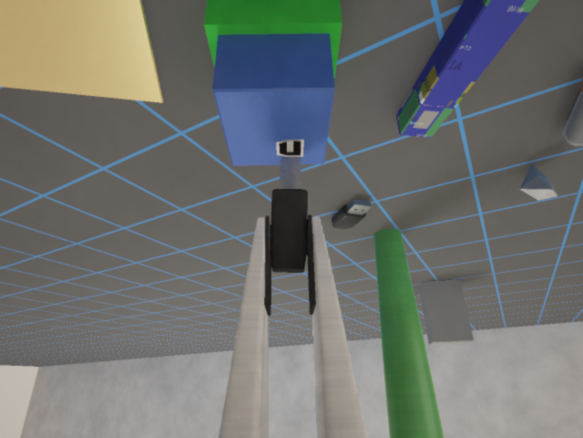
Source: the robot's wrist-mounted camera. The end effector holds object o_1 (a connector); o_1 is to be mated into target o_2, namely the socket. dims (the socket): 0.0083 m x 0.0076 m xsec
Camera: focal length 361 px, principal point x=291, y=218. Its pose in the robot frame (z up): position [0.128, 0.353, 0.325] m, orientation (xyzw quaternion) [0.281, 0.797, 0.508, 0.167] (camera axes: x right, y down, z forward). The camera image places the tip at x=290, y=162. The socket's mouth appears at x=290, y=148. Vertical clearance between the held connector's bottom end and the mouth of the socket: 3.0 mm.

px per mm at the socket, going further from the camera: 1.7
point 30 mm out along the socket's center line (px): x=291, y=227

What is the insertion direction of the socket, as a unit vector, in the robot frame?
[0.00, 0.00, -1.00]

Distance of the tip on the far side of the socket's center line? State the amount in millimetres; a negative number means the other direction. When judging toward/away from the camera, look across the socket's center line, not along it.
4
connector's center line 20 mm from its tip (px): x=289, y=216

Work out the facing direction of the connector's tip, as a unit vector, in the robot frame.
[-0.14, -0.11, -0.98]
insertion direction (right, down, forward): [-0.02, -0.90, 0.43]

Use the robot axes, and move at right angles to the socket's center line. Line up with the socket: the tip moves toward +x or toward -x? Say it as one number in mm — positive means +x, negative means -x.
-2

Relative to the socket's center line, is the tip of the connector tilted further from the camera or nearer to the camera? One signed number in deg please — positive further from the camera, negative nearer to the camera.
-10

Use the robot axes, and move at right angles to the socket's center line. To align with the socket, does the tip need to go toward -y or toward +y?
-y
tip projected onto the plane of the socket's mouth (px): x=290, y=154

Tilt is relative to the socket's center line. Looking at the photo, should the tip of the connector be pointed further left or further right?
It should be pointed further left.

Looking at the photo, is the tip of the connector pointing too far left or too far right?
It's pointing too far right.
